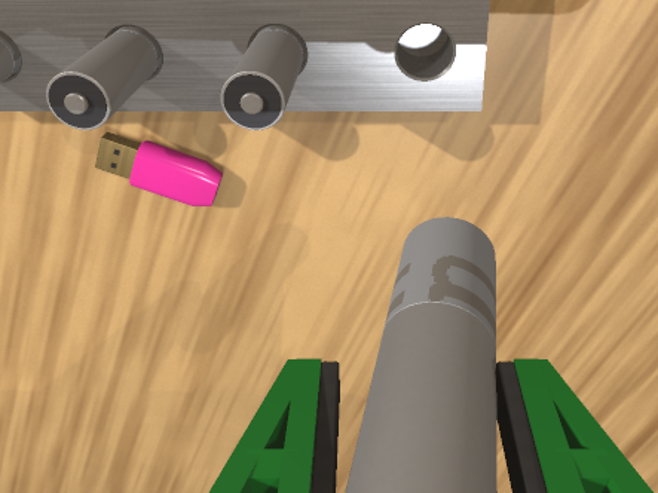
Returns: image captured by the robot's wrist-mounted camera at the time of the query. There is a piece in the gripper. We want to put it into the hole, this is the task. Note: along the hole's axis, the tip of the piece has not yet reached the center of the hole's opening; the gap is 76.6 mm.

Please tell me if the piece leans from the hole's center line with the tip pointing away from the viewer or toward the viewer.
away
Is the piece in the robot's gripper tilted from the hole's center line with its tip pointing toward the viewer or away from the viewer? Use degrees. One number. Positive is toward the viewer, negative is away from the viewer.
-5
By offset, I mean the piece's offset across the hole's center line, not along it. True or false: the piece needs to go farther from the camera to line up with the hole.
False
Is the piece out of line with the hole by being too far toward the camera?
No
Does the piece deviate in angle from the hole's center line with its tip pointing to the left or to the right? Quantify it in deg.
right, 8°
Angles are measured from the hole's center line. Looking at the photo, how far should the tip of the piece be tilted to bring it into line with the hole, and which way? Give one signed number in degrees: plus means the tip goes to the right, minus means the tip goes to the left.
-8°
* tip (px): [448, 255]
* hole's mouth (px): [425, 52]
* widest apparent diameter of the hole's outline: 57 px
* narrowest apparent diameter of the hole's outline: 53 px
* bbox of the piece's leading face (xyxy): [403, 215, 495, 292]
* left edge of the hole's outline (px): [397, 56]
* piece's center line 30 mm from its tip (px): [430, 412]
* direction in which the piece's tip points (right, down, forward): [0.19, -0.40, 0.90]
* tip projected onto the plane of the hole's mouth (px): [425, 75]
